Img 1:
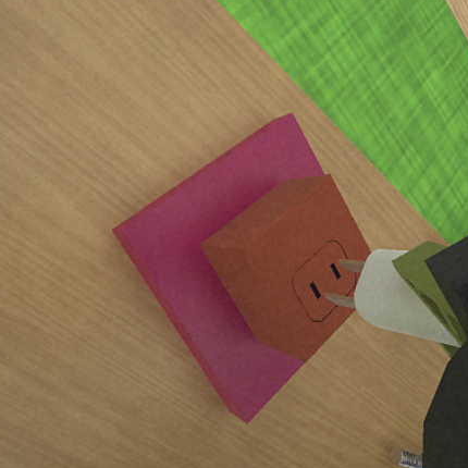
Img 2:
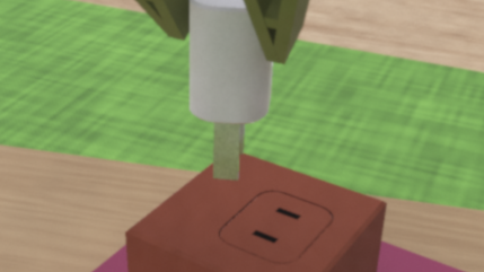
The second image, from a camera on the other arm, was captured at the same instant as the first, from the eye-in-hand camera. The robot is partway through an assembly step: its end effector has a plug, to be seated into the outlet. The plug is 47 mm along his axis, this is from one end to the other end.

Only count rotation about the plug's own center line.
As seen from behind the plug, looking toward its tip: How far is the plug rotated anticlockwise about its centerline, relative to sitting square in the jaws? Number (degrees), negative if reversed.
+22
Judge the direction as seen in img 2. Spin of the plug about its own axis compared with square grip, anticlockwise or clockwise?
anticlockwise
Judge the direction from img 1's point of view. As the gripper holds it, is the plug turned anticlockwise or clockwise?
anticlockwise
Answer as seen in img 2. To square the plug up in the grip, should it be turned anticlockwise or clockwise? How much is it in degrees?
22° clockwise
